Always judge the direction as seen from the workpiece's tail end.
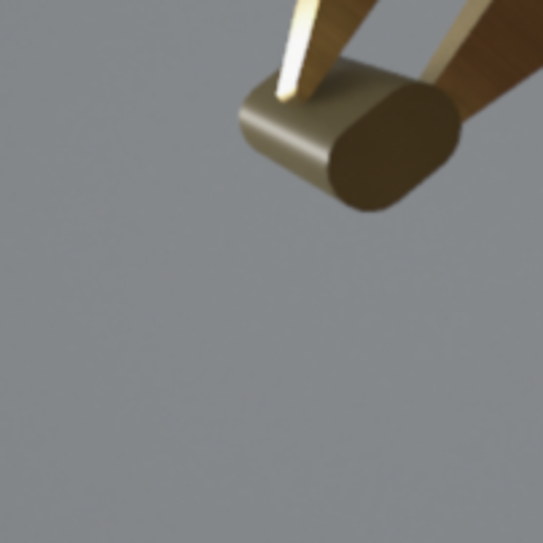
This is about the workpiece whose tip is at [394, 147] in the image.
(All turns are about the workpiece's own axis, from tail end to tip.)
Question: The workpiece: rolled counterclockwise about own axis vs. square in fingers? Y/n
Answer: Yes
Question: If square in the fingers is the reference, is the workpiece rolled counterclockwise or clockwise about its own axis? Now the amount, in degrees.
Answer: Counterclockwise, 13.3°
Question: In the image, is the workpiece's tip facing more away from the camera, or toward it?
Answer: Toward
